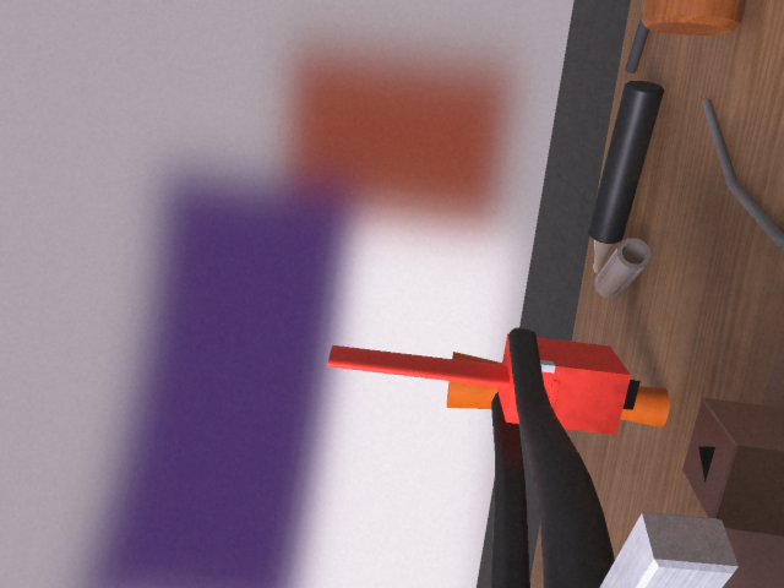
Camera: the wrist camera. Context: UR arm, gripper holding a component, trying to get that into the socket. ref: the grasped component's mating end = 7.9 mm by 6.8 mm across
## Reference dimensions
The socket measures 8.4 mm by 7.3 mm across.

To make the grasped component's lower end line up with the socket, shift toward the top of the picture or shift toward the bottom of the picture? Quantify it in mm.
12.5 mm down
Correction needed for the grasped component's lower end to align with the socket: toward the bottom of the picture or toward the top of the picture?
down
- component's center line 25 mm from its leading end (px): (532, 379)
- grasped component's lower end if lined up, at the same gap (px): (667, 453)
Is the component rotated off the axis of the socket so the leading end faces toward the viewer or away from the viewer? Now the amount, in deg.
4 deg away
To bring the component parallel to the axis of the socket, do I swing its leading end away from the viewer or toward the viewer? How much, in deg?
4 deg toward
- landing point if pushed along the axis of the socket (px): (665, 395)
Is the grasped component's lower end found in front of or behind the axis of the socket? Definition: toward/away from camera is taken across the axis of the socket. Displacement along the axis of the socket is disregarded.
behind
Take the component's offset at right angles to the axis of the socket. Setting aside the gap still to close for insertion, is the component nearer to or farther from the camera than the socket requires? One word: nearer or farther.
farther
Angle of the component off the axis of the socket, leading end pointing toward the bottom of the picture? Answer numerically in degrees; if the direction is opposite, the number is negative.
-1
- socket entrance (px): (706, 458)
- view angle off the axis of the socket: 68 deg
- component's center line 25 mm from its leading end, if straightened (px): (531, 378)
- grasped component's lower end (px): (634, 391)
